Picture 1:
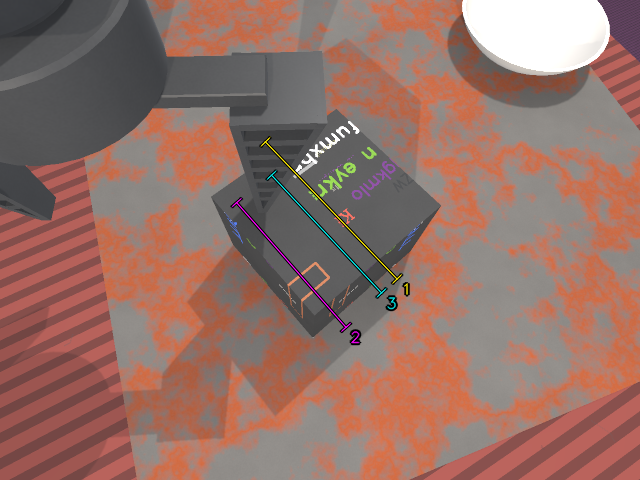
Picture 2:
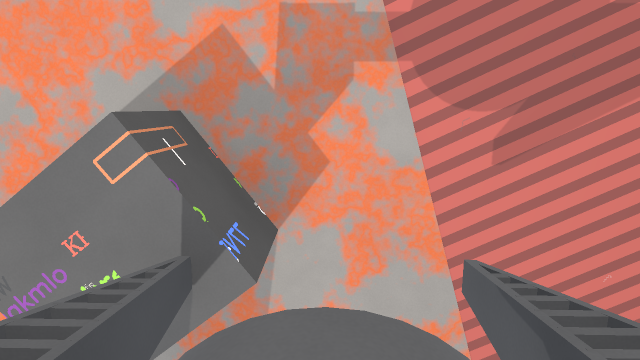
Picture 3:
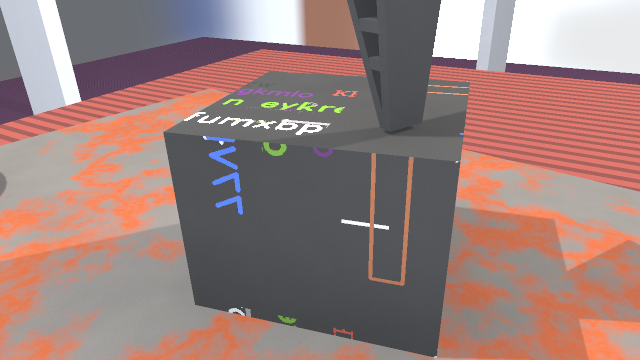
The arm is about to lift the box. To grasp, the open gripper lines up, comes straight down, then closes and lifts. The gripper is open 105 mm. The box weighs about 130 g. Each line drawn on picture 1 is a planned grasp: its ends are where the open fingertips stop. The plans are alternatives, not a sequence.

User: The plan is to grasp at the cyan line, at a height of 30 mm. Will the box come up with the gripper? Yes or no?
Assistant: Yes

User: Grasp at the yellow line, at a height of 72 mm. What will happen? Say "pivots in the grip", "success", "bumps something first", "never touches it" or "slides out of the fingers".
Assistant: never touches it
